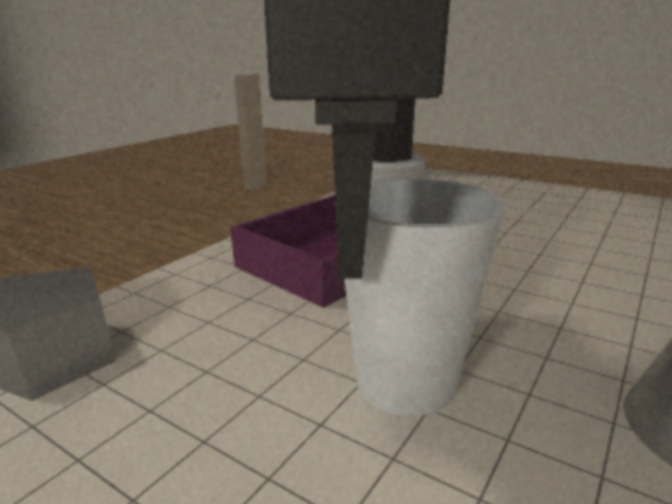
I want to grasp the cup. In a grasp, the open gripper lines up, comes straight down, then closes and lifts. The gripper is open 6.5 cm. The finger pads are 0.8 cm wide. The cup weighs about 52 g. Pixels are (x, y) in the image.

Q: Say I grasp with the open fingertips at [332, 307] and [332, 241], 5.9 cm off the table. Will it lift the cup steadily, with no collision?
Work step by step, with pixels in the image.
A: Way in: clear.
The fingers overlap it by 3.0 cm from their tips.
They only catch its edge, so the first finger pushes it aside.
Answer: No
